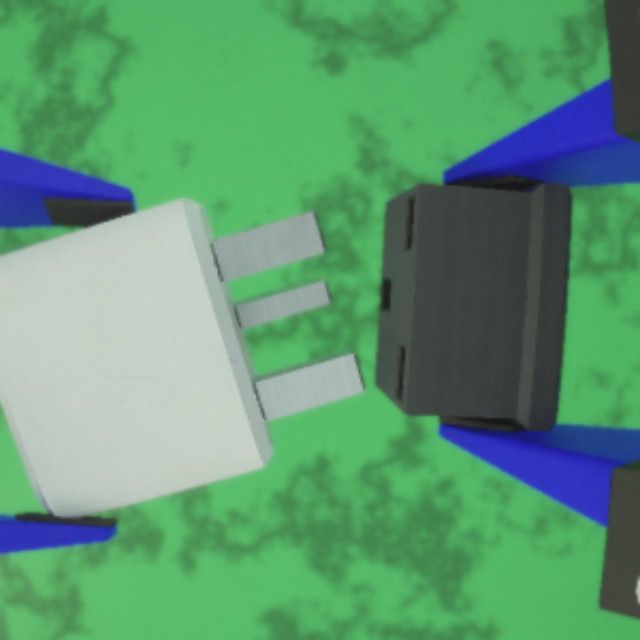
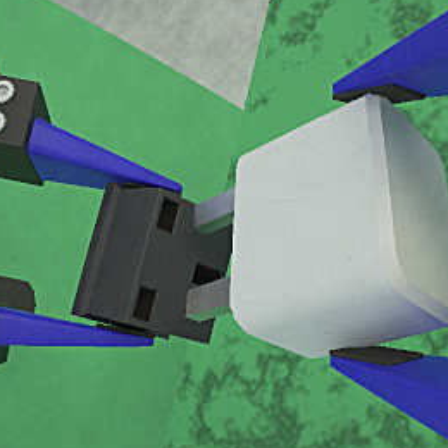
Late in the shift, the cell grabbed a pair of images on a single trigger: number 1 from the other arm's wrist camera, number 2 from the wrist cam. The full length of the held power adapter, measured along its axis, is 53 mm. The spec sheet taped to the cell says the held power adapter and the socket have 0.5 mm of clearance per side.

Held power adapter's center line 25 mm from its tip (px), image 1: x=185, y=337
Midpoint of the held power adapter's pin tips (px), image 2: x=223, y=276
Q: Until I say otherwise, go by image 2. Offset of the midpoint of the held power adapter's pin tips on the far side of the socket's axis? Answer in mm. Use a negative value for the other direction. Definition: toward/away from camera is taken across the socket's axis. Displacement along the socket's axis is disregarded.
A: 3.9
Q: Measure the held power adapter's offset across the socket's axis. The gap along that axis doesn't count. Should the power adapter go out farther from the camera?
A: No
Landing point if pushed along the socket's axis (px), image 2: x=197, y=272
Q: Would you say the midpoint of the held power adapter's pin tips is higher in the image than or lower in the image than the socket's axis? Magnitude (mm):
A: 0.4 mm lower
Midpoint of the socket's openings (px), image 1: x=393, y=296
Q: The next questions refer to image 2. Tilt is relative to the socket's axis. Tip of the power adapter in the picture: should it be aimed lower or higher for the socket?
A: higher
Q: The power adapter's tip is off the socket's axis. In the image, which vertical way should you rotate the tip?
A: Up
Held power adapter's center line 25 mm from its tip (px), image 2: x=307, y=246
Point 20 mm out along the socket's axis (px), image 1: x=267, y=288
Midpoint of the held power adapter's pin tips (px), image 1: x=332, y=293
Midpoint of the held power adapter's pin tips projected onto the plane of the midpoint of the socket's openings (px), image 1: x=389, y=296
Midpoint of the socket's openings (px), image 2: x=186, y=269
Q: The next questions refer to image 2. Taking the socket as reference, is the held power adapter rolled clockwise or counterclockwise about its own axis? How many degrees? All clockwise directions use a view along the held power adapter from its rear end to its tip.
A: 5.2 deg clockwise
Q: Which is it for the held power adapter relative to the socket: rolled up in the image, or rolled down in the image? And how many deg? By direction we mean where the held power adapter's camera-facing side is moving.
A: 5.2 deg up
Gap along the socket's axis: 9.4 mm
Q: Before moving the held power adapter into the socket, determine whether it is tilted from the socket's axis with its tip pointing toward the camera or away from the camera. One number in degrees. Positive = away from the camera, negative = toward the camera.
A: -3.3
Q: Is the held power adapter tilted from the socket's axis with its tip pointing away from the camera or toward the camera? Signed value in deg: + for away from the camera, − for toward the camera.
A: -3.3
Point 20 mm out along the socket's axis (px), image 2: x=243, y=276
